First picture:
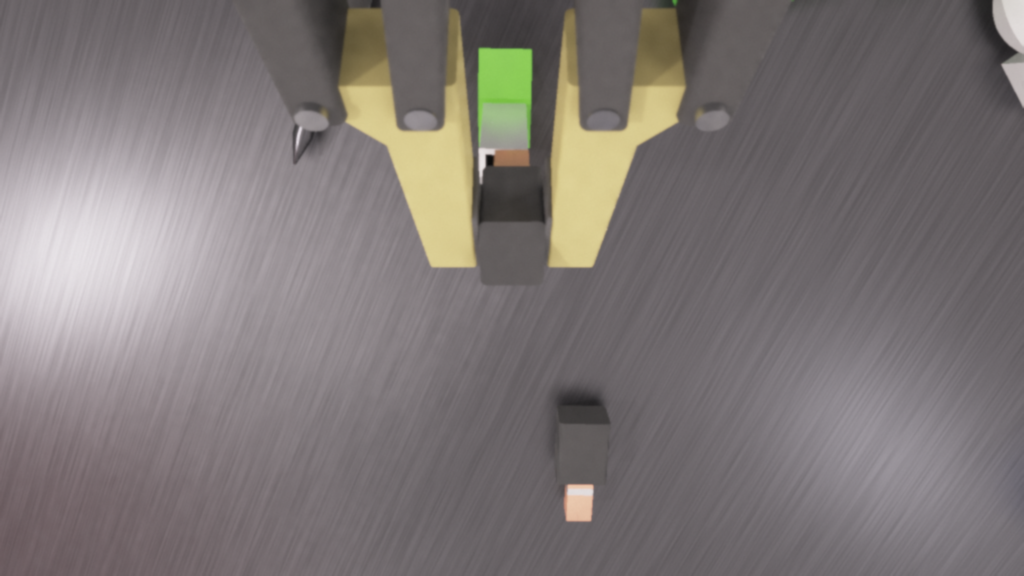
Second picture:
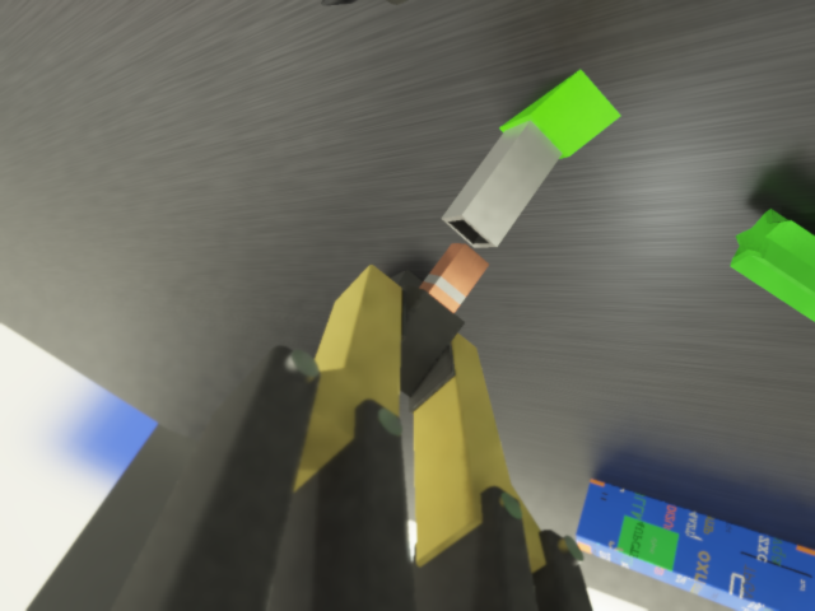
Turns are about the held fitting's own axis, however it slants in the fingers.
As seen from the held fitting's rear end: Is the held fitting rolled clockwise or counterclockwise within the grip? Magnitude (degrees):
0°
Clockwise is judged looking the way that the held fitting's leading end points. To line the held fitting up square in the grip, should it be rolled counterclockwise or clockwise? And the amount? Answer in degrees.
0°
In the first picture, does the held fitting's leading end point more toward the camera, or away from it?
Away
